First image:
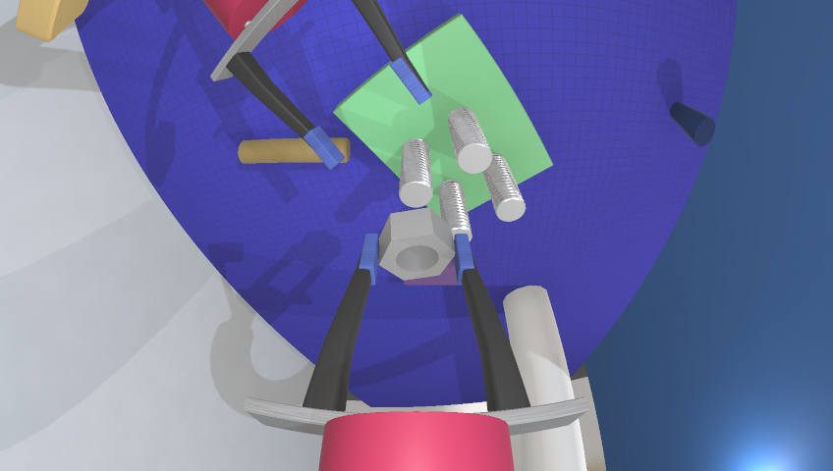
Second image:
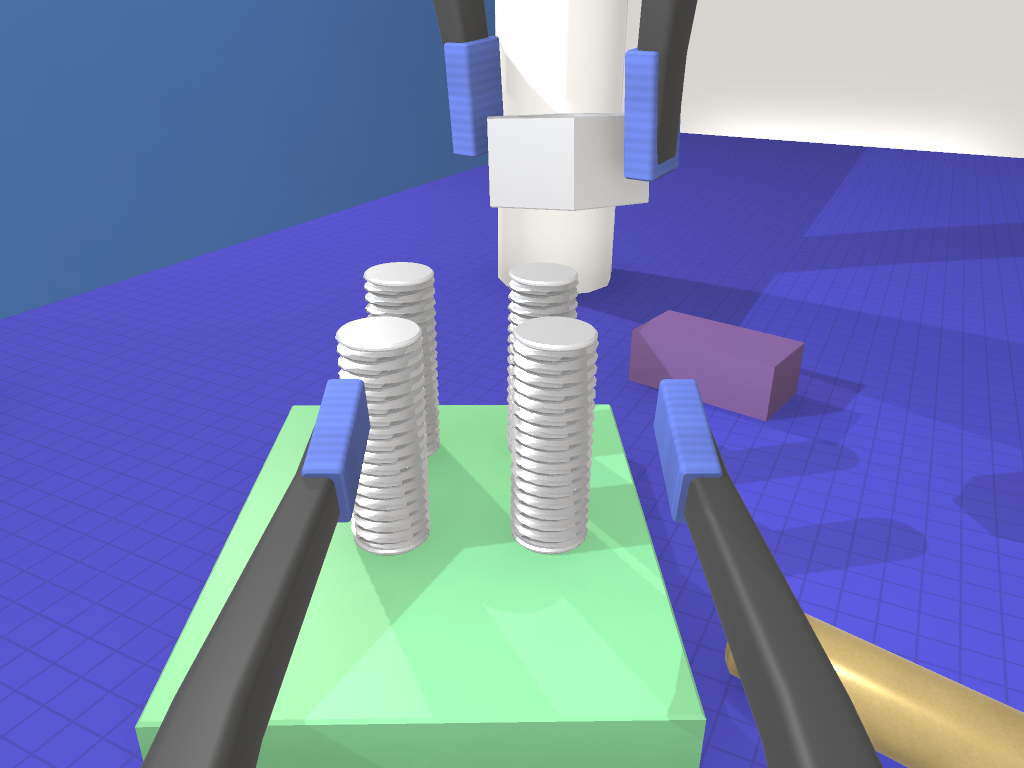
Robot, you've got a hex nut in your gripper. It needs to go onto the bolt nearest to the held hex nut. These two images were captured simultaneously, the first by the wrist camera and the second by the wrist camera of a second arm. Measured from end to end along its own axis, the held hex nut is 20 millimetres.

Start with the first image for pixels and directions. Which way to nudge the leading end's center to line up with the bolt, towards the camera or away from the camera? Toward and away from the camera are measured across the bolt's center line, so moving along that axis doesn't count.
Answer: Towards
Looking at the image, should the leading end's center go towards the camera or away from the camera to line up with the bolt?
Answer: Towards
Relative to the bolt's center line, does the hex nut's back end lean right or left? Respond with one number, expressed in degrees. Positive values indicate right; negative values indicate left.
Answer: 5
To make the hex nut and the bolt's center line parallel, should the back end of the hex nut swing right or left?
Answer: Left
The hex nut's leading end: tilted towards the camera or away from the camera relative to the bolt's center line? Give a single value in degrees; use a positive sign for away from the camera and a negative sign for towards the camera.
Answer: -3
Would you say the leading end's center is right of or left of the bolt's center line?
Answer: Left
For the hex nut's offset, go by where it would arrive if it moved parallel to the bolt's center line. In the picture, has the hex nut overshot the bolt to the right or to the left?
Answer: It has overshot to the left.
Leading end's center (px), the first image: (414, 232)
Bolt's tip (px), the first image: (415, 195)
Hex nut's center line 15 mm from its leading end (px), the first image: (416, 251)
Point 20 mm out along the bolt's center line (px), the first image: (415, 214)
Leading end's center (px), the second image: (565, 199)
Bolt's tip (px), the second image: (555, 330)
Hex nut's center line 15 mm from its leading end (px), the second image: (565, 138)
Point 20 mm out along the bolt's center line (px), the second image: (558, 258)
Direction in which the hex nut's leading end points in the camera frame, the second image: [0.03, 0.94, 0.33]
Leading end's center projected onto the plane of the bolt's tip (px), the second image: (560, 329)
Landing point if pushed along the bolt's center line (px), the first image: (414, 197)
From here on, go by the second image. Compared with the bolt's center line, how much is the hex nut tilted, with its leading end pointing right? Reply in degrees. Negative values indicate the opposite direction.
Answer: 2
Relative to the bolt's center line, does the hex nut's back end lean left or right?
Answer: Left
